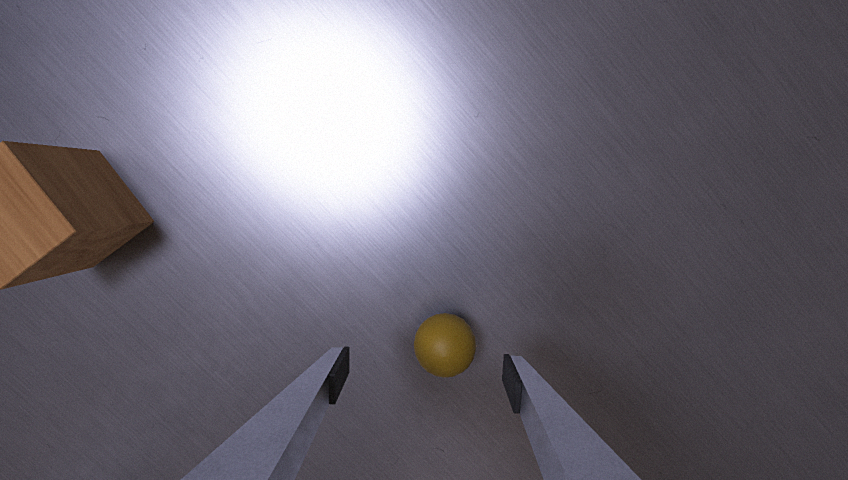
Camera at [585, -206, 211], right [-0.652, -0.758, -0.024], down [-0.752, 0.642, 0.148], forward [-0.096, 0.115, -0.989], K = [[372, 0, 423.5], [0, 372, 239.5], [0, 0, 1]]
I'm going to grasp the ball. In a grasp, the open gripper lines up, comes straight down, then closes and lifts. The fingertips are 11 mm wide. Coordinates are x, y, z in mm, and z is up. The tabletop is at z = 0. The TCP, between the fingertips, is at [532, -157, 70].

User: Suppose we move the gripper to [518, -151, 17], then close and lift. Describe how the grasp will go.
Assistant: It's held firmly, and lifts cleanly.

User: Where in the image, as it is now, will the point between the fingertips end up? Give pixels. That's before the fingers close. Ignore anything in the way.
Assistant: [435, 342]

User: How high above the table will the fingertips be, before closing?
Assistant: 17 mm

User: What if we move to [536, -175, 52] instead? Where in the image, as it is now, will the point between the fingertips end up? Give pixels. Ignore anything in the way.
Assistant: [451, 313]

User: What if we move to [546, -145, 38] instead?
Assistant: [389, 326]

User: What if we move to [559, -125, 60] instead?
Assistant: [330, 352]

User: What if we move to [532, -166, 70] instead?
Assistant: [442, 350]

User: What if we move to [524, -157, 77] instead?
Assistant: [439, 387]

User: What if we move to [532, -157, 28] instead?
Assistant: [427, 324]

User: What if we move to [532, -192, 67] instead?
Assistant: [491, 307]

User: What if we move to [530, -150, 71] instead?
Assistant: [415, 378]
